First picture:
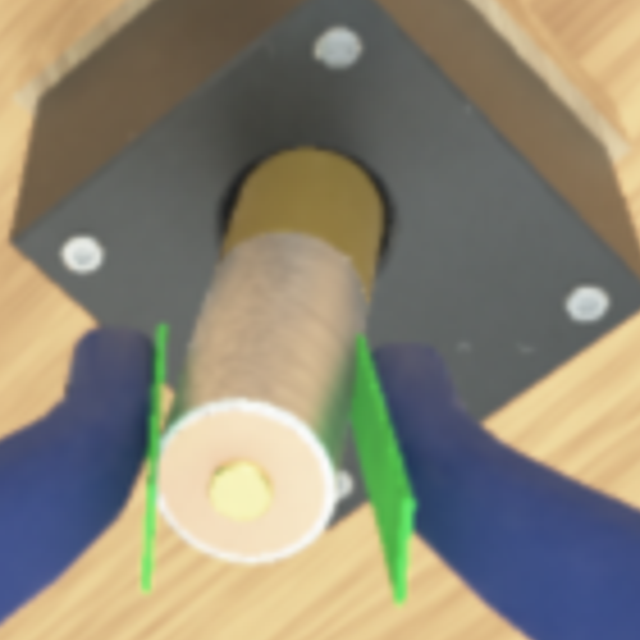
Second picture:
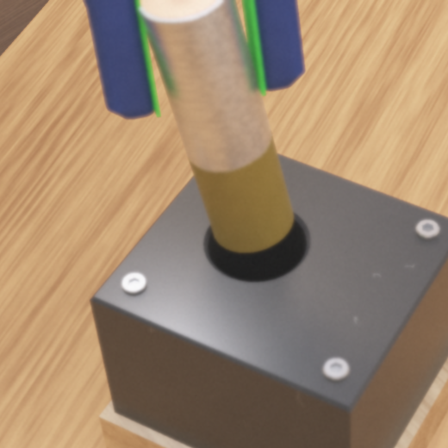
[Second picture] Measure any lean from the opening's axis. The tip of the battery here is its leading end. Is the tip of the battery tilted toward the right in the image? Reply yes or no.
yes
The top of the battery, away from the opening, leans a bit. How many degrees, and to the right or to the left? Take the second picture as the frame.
9° to the left
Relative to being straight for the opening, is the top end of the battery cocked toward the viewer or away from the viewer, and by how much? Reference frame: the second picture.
Away from the viewer, 3°
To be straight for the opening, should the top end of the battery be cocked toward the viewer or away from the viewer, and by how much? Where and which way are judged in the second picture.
Toward the viewer, 3°
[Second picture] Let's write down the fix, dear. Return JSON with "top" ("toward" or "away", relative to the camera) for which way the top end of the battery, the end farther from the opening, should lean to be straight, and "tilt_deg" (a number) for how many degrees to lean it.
{"top": "toward", "tilt_deg": 3}
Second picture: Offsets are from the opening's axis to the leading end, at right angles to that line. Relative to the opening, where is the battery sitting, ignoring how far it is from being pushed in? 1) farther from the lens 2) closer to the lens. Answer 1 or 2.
1
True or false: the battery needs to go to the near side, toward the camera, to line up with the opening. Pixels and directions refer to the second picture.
True
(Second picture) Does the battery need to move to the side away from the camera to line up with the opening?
No
